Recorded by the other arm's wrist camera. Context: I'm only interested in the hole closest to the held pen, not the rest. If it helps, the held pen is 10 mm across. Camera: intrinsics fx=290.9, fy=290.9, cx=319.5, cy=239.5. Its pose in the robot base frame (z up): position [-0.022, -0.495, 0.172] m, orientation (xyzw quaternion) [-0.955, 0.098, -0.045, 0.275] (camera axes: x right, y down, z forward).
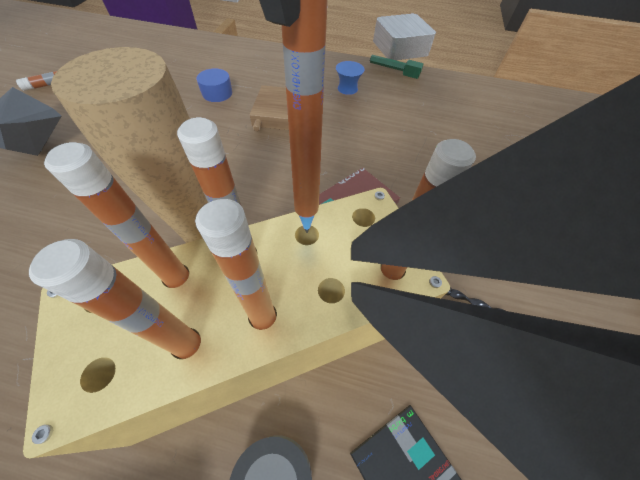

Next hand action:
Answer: It's lined up and straight, so push it straight in.

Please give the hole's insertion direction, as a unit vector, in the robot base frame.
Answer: [0.00, 0.00, -1.00]

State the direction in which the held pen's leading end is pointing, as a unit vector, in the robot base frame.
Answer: [0.00, 0.00, -1.00]

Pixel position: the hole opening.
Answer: [306, 234]

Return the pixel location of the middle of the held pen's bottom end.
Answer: [306, 232]

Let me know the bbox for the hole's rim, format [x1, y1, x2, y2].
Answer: [294, 224, 319, 245]

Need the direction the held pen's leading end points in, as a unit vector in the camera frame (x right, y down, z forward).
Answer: [-0.03, 0.53, 0.85]

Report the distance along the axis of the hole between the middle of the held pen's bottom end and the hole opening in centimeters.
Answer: 0.24 cm

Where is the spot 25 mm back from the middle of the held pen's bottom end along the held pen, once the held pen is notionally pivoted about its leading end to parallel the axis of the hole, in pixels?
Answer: [306, 196]

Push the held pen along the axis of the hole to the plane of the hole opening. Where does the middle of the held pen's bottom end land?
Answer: [306, 235]
